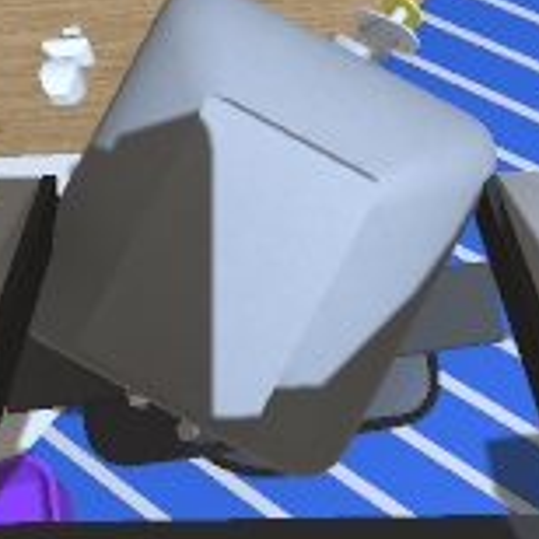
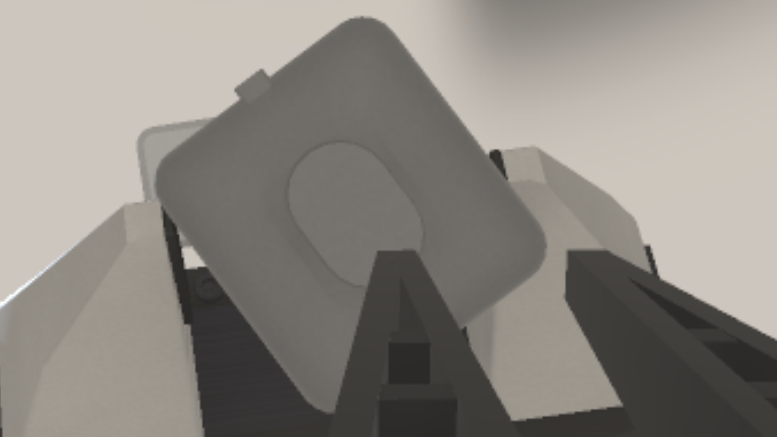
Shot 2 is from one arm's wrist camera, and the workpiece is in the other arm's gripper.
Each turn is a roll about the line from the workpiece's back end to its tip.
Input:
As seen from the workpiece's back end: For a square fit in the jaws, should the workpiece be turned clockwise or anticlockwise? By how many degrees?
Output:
anticlockwise, 29°
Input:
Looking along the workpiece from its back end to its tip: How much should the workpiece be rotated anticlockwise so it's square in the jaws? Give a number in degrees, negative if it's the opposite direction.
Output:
+29
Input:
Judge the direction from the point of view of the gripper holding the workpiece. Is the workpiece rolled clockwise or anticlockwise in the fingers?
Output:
clockwise
